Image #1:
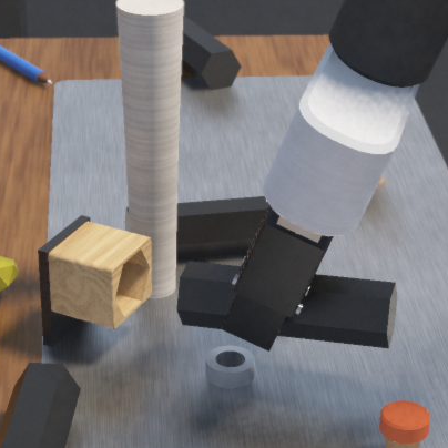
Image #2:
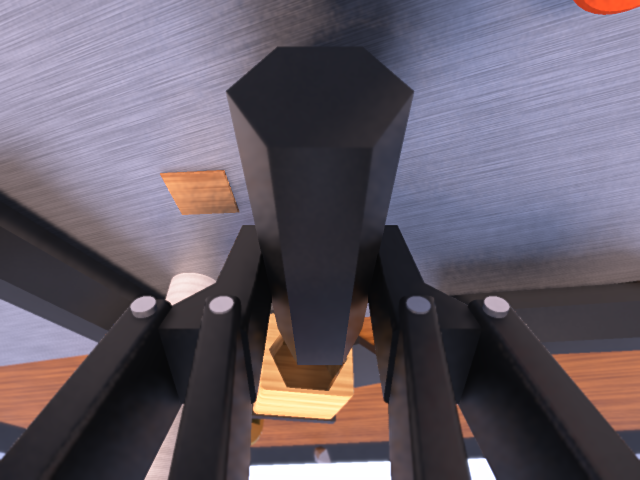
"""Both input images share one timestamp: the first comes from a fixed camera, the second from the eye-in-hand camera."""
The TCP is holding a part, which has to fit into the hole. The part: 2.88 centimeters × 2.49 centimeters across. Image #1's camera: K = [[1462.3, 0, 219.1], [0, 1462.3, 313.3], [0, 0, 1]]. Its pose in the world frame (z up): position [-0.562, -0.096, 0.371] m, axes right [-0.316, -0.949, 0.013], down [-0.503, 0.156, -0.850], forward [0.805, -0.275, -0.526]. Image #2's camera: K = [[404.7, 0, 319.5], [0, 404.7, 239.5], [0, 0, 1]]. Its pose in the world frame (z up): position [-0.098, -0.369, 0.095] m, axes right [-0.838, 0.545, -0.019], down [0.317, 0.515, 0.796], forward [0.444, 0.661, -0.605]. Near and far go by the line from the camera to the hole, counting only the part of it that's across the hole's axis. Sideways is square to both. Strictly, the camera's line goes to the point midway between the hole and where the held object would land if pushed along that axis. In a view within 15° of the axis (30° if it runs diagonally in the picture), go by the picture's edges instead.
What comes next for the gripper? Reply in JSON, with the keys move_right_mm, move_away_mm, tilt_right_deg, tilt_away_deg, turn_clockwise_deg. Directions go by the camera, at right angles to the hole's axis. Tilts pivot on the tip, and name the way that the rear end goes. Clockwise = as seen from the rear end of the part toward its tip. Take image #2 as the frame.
{"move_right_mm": 0.5, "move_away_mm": 1.8, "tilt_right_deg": 10, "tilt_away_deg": 7, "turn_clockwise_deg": 1}
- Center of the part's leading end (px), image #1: [185, 292]
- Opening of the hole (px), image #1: [132, 283]
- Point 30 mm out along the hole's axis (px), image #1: [191, 299]
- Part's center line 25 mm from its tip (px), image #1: [239, 298]
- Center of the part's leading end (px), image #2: [320, 328]
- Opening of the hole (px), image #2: [309, 353]
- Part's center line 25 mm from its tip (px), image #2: [320, 295]
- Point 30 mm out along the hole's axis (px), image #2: [325, 320]
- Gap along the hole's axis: 26.4 mm
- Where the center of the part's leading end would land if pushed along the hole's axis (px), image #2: [306, 356]
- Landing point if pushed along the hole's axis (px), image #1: [134, 279]
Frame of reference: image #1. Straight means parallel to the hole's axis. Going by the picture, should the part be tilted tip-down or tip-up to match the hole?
tip-up
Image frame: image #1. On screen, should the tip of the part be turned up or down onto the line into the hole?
up
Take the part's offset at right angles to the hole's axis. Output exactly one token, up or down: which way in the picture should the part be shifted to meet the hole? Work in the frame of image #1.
down
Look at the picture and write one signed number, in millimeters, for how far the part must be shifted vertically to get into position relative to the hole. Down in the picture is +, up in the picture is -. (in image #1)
+1.9 mm
